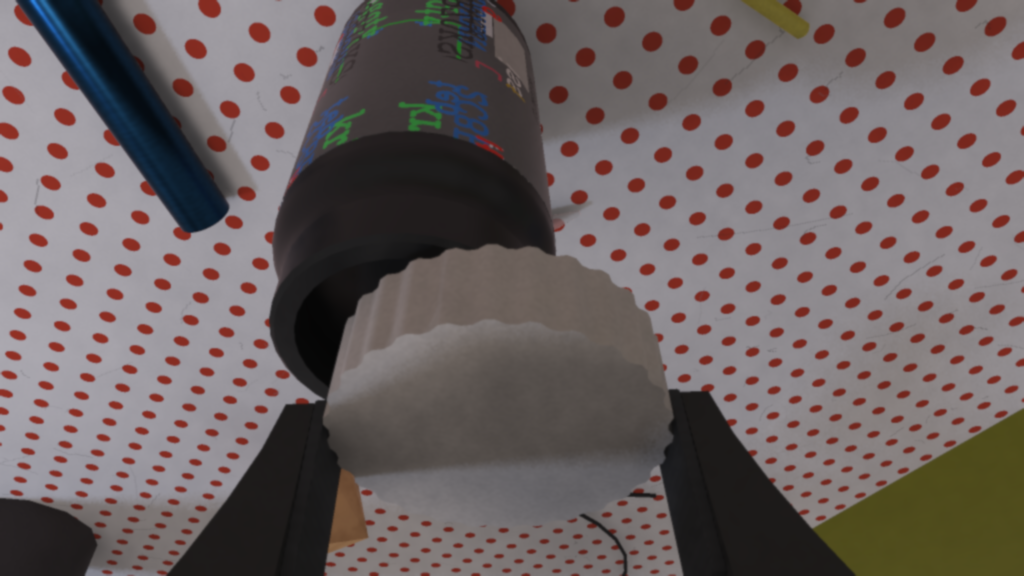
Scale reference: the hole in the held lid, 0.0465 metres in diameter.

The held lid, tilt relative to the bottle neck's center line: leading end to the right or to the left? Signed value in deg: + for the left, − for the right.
-2
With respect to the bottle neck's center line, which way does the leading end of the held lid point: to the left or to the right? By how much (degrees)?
2 degrees right
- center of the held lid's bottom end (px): (500, 366)
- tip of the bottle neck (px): (409, 343)
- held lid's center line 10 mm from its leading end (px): (499, 416)
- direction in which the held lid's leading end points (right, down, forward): [0.01, -0.68, 0.74]
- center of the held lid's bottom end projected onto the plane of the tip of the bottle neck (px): (499, 347)
